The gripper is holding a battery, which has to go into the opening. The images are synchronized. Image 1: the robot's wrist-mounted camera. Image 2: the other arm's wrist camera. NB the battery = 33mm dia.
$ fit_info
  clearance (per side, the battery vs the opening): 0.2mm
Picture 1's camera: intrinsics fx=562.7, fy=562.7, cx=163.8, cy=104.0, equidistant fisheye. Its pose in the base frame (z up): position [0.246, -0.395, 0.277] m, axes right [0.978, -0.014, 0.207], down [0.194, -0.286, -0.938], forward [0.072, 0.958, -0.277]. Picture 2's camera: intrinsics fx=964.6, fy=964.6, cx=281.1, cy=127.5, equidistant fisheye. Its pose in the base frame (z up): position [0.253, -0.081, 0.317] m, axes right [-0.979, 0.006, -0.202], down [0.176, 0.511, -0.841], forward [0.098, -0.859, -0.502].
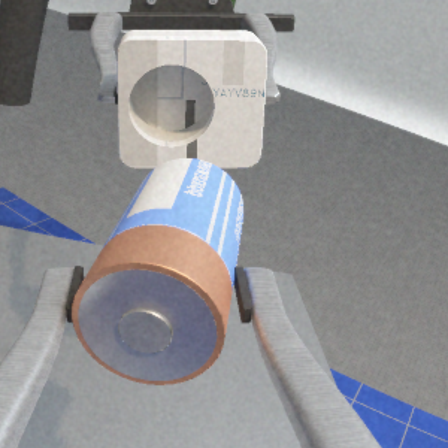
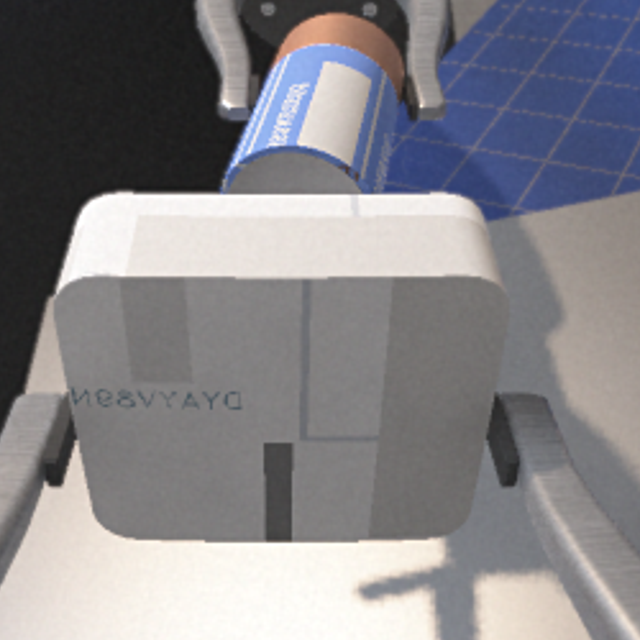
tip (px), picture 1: (189, 208)
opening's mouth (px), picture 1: (171, 106)
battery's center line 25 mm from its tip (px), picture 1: (175, 248)
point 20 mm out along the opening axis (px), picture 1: (172, 124)
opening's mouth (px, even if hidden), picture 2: (333, 340)
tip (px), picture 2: (297, 212)
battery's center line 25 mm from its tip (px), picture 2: (317, 146)
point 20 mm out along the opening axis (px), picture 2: (328, 261)
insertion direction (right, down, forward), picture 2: [0.00, 0.49, -0.87]
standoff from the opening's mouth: 55 mm
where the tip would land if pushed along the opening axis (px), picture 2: (302, 405)
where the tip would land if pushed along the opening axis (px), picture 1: (182, 140)
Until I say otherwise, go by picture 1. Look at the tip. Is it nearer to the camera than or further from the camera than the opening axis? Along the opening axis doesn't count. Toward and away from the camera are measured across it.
further
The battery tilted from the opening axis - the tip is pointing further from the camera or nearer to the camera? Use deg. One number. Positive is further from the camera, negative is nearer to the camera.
+5
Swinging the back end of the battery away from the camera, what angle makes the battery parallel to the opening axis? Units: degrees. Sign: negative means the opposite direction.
+5
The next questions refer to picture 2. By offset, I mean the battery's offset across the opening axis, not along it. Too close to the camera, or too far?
Too far.
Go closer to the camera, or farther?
Closer.
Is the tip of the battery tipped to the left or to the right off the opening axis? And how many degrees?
left, 11 degrees
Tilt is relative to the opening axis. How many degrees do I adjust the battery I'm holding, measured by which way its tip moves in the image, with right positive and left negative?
11°
